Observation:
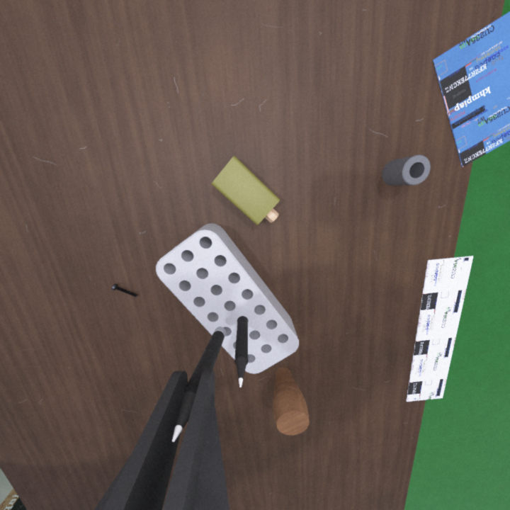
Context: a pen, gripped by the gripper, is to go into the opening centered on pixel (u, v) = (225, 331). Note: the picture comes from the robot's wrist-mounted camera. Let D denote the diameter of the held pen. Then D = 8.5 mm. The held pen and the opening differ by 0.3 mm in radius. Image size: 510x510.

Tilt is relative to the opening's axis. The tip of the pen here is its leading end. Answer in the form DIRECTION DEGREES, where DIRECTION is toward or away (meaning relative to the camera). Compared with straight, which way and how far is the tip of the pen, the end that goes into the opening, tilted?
away 15.1
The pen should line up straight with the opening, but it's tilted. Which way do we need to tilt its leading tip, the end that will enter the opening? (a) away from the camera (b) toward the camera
b
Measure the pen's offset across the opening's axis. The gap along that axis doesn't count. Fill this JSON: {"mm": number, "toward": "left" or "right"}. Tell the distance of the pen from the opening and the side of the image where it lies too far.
{"mm": 4, "toward": "left"}
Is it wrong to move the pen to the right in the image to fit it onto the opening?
No
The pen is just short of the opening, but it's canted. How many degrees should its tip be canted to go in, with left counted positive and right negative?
+4.9°
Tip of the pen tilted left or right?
Right
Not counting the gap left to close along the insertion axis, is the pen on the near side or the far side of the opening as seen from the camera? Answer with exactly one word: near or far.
near
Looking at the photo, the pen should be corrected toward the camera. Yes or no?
No
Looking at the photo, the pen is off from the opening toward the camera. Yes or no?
Yes
